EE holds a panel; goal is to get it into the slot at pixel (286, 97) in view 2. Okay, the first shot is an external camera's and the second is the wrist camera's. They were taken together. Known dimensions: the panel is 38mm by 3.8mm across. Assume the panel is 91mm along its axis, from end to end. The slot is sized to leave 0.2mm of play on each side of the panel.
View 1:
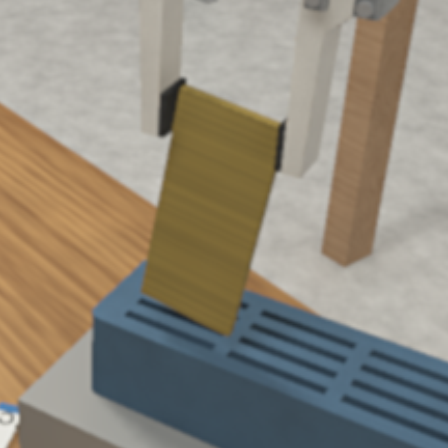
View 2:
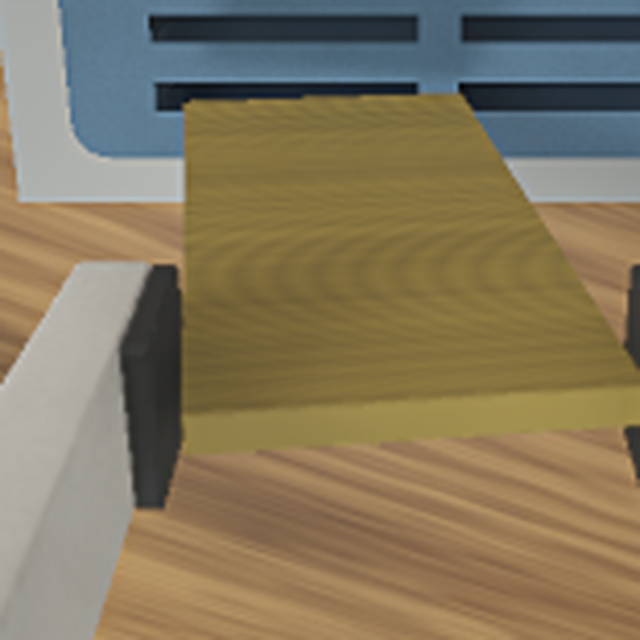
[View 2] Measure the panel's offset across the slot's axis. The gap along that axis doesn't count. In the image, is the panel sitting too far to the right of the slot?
Yes
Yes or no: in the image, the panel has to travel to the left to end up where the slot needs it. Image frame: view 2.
Yes
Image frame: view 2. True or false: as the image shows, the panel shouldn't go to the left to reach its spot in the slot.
False
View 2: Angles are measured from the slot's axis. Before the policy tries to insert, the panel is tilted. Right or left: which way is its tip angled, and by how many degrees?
Left, 8 degrees
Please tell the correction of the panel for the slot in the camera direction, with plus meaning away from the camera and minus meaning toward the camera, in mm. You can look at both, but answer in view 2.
+2 mm
